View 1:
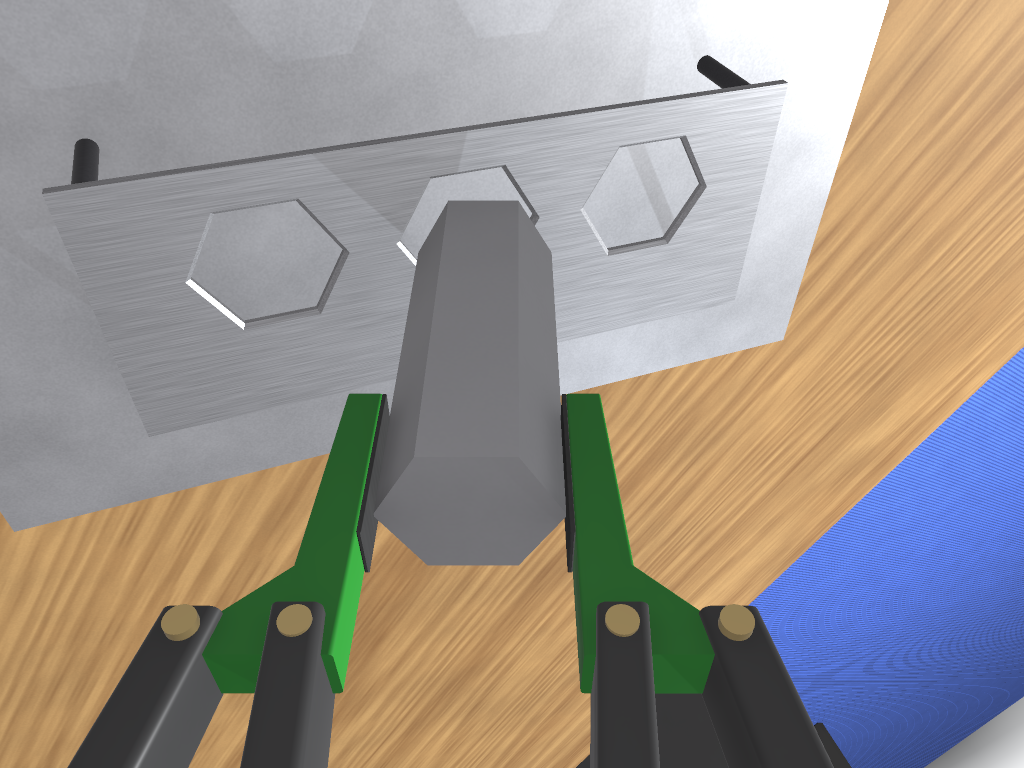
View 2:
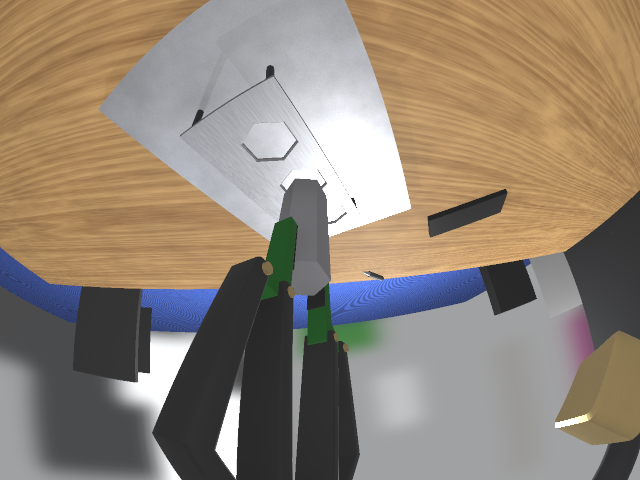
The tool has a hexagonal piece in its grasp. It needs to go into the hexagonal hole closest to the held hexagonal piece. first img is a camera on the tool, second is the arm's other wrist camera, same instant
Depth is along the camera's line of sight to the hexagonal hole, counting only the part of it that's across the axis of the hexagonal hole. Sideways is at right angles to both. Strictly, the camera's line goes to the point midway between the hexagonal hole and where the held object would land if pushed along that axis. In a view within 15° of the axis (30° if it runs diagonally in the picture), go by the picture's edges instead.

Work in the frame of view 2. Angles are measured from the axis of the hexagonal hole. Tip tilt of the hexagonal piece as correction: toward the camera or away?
As correction, the tip should be tilted 19° toward the camera.
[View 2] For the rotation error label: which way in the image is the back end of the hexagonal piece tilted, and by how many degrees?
Left, 6°
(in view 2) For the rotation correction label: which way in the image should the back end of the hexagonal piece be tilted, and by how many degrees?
Right, 6°
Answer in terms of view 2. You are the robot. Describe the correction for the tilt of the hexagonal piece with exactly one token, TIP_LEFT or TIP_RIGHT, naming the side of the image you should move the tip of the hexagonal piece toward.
TIP_LEFT
